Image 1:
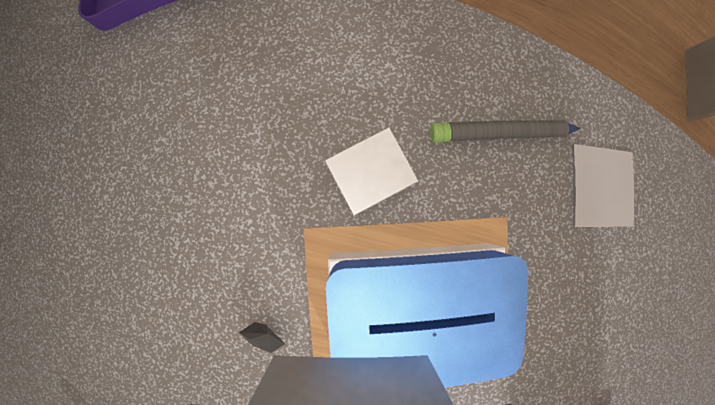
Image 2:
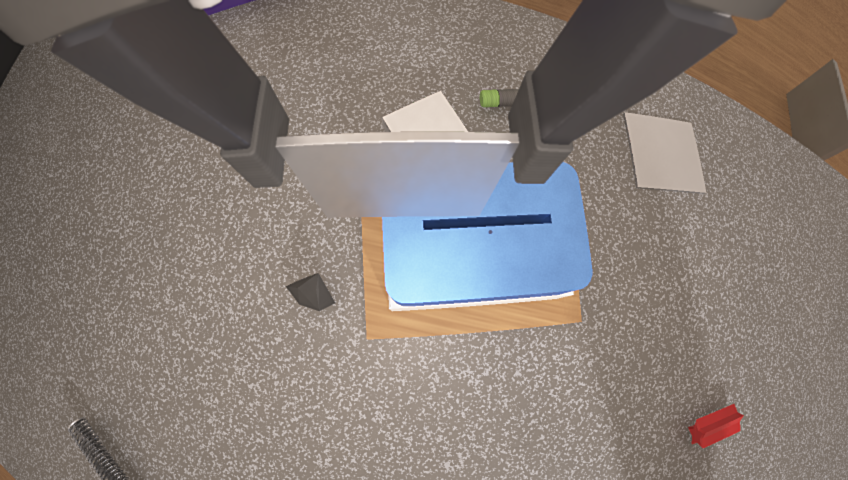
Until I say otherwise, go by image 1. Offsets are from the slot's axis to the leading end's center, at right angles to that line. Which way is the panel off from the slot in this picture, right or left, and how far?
Left, 40.3 mm
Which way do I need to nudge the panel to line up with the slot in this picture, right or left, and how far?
Right, 40.3 mm
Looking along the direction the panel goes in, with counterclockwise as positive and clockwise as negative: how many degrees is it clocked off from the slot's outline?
-3°
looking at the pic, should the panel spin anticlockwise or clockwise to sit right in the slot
anticlockwise
